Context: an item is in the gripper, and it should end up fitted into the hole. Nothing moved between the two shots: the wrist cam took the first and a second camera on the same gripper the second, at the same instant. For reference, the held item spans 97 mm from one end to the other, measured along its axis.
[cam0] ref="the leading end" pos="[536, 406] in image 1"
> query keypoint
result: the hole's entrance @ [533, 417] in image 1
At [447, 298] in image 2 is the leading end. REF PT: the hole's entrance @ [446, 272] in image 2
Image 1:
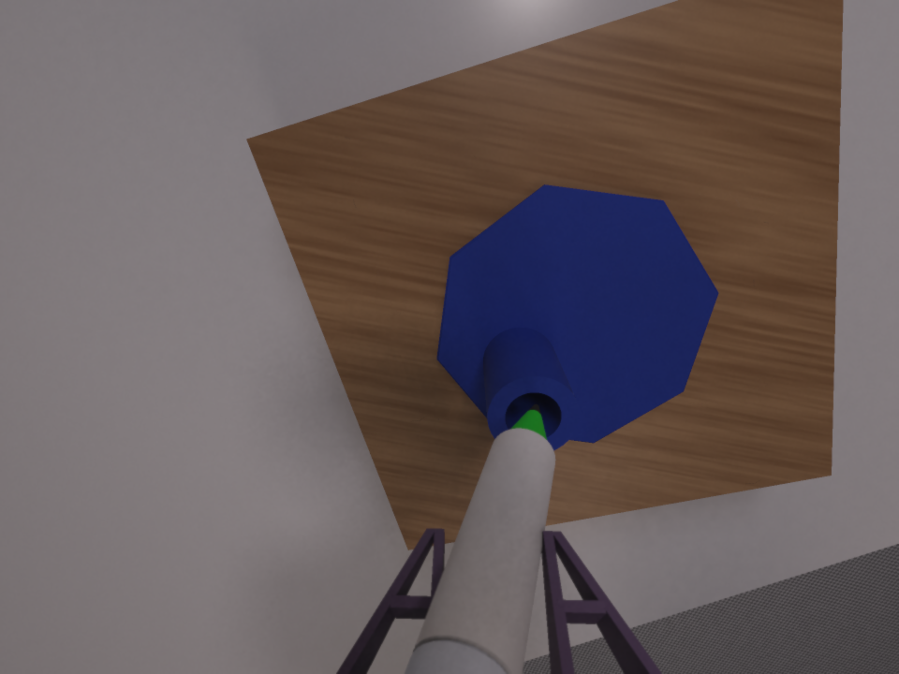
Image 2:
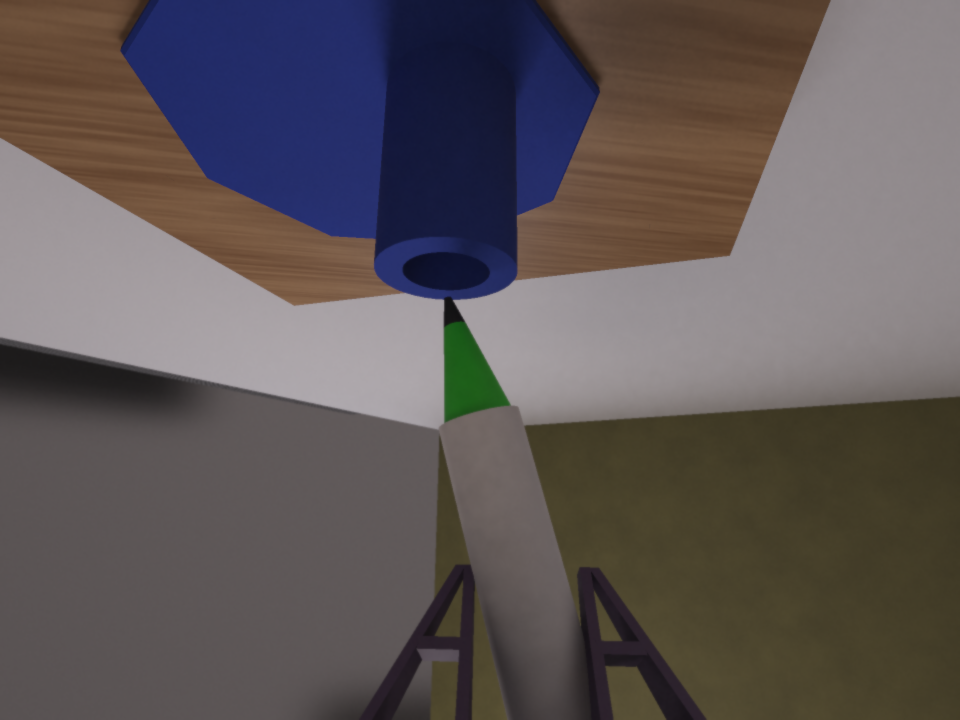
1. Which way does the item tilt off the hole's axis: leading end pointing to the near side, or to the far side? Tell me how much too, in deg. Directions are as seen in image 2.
far side, 1 deg
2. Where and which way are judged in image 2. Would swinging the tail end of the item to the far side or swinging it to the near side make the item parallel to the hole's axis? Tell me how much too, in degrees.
far side, 1 deg
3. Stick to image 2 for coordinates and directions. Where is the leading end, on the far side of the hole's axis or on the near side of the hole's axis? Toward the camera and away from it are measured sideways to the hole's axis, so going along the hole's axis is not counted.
far side
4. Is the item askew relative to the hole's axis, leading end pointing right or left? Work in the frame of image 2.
left
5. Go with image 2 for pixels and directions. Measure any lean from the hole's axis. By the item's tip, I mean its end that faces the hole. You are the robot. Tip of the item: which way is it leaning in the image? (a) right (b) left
b
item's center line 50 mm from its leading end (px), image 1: [507, 512]
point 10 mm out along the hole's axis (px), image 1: [537, 434]
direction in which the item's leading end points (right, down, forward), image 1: [0.30, -0.35, 0.89]
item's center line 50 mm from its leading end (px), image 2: [506, 525]
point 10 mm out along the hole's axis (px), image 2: [444, 316]
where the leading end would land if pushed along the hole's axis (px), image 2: [448, 284]
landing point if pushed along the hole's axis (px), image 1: [534, 401]
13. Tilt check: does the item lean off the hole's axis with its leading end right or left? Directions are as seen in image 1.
right
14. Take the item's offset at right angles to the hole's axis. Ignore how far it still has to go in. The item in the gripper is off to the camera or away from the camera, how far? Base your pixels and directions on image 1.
To the camera, 6 mm.
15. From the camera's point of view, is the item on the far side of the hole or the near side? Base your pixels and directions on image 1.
The near side
